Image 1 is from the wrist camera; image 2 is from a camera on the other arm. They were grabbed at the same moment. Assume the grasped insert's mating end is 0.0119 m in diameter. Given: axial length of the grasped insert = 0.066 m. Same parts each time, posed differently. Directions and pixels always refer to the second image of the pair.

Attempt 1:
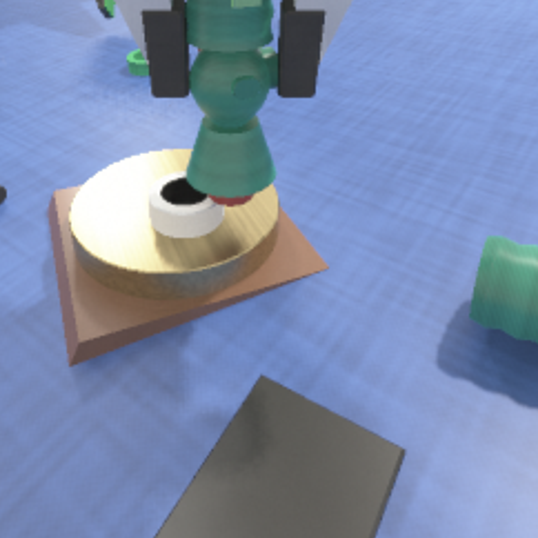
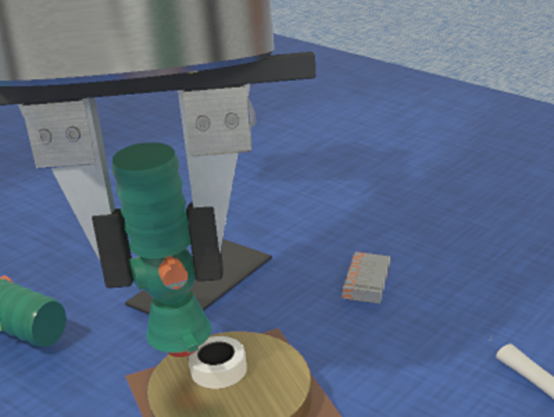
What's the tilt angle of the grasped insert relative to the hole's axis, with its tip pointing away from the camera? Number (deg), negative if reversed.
0.0
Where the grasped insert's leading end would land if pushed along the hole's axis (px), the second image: (183, 350)

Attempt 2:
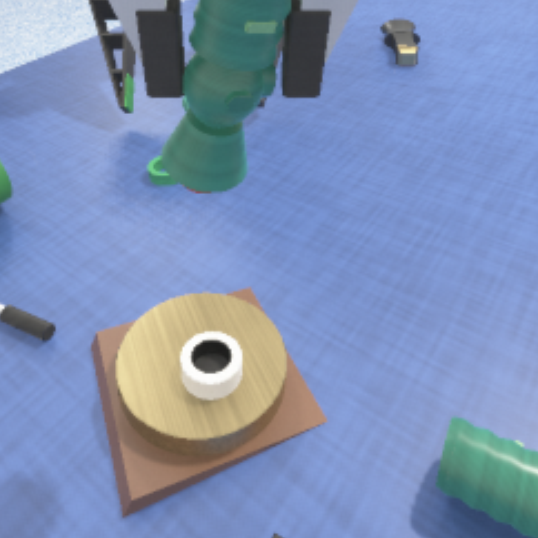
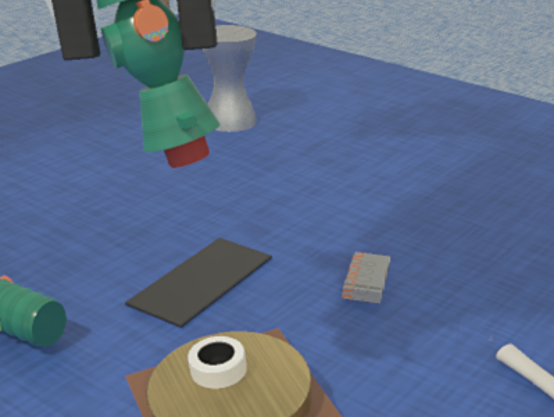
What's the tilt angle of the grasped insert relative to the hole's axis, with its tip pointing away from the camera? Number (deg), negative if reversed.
-13.6
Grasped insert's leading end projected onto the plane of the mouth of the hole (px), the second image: (220, 350)

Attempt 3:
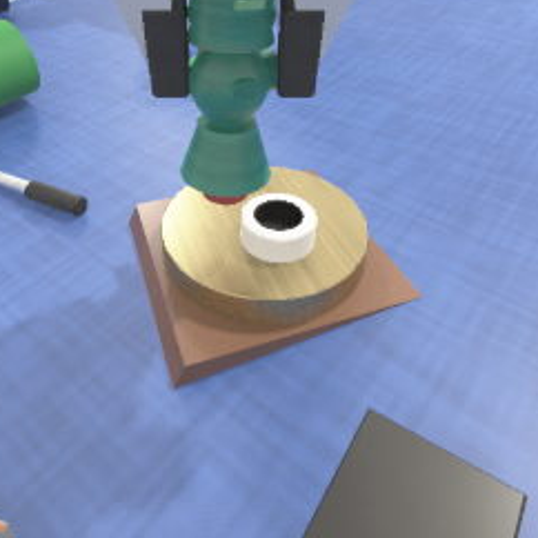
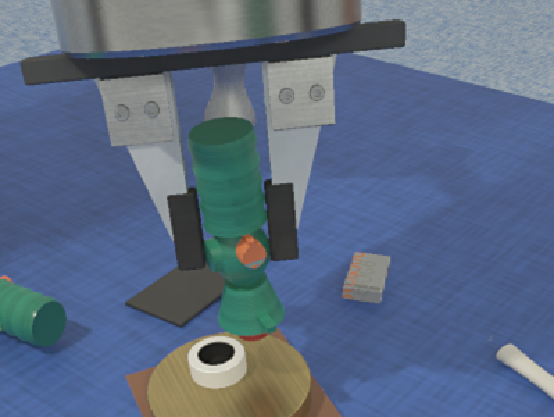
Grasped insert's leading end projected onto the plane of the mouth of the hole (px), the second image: (256, 348)
